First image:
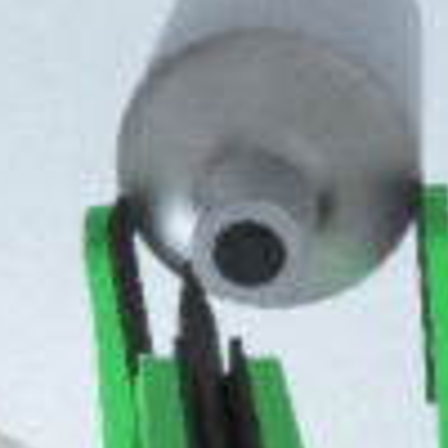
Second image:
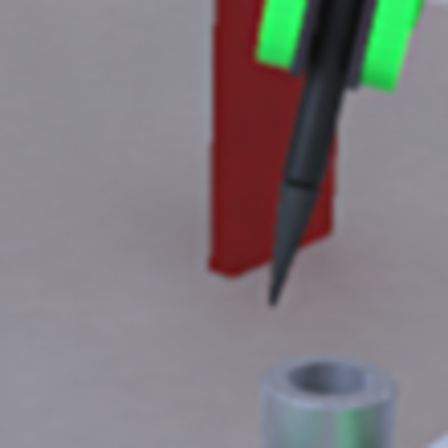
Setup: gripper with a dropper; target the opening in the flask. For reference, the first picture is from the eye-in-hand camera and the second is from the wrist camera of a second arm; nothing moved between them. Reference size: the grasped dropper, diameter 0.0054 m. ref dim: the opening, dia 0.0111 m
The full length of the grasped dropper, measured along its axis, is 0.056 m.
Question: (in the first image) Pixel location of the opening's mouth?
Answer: (249, 254)
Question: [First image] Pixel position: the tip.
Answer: (187, 263)
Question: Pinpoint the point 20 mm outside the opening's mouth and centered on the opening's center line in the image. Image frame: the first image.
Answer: (234, 320)
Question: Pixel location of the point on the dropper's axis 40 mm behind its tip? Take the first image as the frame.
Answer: (209, 414)
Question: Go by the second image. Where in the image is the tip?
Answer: (271, 305)
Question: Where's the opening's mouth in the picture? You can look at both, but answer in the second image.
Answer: (329, 378)
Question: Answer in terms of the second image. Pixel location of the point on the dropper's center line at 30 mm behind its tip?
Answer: (324, 86)
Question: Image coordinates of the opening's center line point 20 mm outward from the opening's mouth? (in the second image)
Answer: (334, 232)
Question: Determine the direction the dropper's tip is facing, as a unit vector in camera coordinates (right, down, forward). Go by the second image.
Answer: [-0.20, 0.84, 0.50]
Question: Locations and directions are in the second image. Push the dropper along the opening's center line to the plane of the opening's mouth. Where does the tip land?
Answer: (270, 368)
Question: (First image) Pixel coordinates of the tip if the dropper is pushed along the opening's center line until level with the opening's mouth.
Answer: (195, 236)
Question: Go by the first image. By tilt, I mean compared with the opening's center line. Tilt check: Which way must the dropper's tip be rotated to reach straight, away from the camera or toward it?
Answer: The tip must be rotated 3° toward the camera.
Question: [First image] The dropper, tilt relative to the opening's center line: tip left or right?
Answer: left
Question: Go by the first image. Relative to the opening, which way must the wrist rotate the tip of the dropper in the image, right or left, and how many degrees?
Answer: Right, 11 degrees
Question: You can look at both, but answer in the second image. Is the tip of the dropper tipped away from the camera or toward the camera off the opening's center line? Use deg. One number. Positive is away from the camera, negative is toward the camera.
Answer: 0
